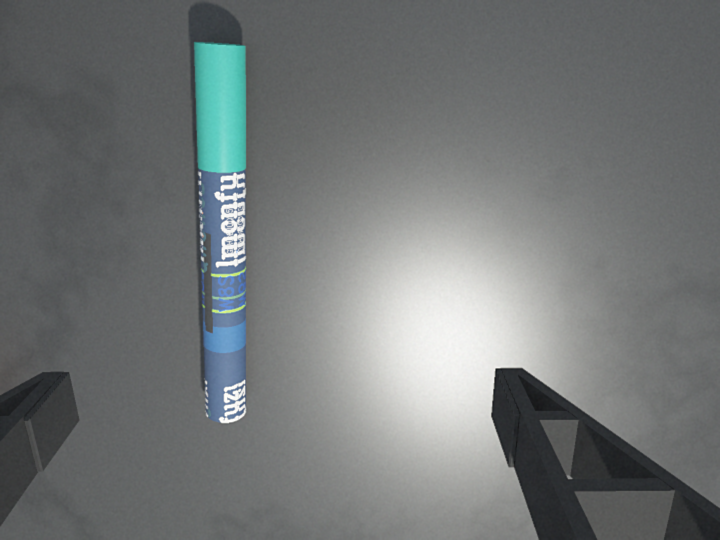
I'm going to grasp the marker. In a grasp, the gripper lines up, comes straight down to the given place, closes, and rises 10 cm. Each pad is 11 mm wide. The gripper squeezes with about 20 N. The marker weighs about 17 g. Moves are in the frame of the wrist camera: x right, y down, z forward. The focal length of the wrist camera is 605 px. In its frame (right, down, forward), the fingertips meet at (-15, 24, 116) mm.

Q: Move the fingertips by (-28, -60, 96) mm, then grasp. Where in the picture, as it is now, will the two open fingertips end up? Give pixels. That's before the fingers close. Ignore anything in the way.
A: (124, 166) and (352, 164)

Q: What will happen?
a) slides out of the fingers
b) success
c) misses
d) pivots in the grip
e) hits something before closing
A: b
